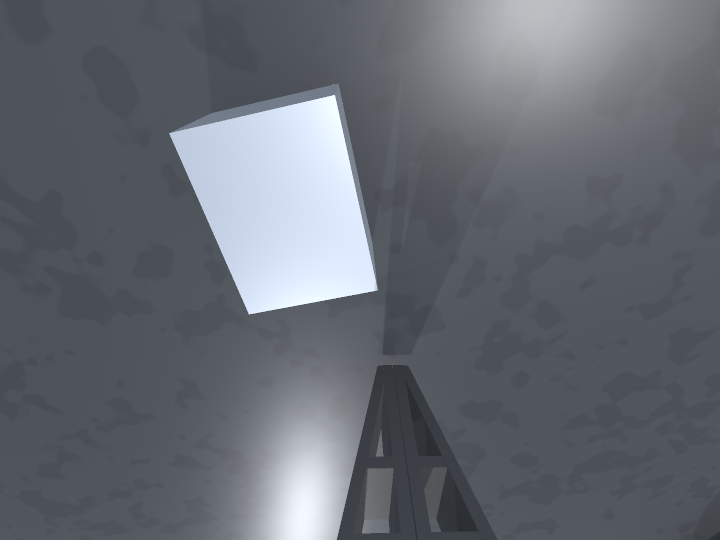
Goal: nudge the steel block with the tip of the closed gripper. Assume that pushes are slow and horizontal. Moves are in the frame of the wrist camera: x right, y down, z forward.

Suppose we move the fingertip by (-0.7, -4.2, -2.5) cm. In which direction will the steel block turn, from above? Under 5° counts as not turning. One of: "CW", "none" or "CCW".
CCW
